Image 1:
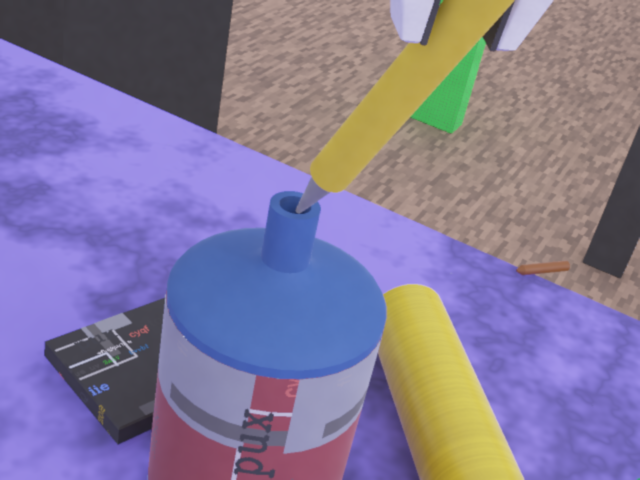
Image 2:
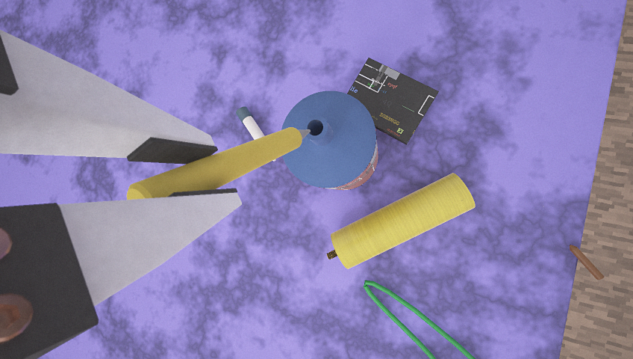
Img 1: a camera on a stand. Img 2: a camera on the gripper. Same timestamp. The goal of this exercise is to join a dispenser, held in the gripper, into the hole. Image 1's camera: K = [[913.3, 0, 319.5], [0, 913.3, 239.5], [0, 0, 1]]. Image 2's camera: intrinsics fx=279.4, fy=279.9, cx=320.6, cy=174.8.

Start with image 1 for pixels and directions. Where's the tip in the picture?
[298, 210]

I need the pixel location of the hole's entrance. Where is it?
[295, 204]

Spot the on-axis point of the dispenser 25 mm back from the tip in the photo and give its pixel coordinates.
[345, 155]

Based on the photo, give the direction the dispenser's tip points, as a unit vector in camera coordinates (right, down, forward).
[-0.45, 0.49, 0.75]

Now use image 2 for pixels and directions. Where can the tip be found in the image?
[309, 130]

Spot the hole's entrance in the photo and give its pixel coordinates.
[315, 127]

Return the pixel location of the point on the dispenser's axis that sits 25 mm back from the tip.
[282, 142]

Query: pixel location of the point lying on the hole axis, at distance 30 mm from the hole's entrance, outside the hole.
[297, 110]

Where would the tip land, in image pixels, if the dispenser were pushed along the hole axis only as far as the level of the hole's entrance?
[309, 131]

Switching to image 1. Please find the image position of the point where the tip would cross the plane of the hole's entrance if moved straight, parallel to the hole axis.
[298, 212]

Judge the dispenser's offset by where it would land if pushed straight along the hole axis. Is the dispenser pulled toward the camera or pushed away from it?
pulled

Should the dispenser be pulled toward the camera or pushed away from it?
pushed

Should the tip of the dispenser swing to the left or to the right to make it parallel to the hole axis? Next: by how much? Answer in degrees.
19 deg right

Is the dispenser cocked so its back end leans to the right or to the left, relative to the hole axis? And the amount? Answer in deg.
19 deg right

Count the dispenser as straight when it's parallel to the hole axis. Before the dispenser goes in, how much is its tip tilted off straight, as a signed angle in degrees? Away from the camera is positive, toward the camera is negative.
+20°

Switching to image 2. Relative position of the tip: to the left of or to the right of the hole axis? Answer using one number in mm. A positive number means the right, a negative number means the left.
-3.0

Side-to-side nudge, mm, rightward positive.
3.0 mm
